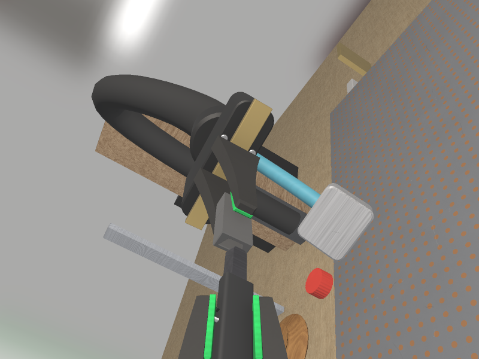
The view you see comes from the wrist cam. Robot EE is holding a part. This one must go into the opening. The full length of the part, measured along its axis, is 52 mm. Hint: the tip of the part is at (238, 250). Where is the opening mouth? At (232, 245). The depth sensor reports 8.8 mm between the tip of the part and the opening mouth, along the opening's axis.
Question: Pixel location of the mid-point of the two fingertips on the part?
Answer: (234, 304)

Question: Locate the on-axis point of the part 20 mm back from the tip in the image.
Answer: (236, 287)

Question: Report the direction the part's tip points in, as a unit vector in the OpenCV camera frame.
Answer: [0.03, -0.47, 0.88]

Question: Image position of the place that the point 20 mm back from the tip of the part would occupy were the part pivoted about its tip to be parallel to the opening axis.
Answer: (238, 287)

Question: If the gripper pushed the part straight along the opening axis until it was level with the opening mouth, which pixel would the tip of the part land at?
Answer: (238, 236)

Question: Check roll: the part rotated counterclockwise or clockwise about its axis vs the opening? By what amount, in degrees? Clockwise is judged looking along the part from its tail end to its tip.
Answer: 1° clockwise

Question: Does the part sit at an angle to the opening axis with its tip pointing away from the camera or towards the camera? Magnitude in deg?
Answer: 0°

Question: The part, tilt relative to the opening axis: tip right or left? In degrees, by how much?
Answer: 2° right

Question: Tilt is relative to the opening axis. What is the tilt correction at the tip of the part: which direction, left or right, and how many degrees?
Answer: Left, 2°

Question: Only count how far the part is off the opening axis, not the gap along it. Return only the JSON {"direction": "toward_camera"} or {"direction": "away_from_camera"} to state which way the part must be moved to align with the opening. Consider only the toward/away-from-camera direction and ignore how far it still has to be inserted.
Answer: {"direction": "away_from_camera"}

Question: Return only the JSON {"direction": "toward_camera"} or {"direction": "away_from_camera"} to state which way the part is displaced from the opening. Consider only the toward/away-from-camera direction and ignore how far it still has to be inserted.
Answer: {"direction": "toward_camera"}
